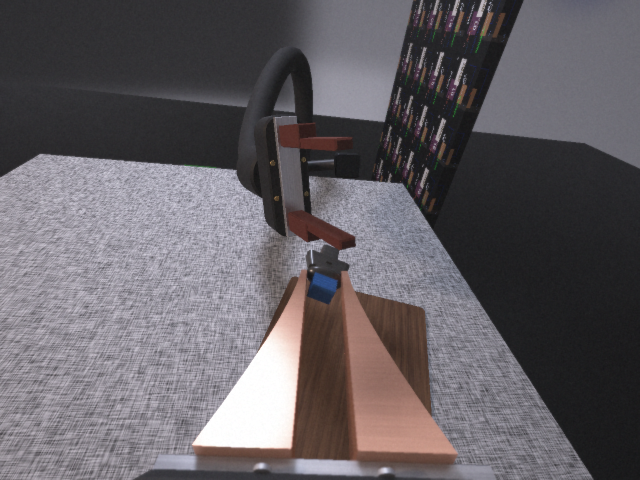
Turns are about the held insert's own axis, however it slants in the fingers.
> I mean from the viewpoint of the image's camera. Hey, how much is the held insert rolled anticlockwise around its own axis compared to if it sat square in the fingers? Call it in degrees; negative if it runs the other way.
-19

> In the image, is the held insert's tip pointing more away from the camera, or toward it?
Away

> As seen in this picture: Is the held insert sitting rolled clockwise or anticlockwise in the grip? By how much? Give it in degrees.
Clockwise, 19°
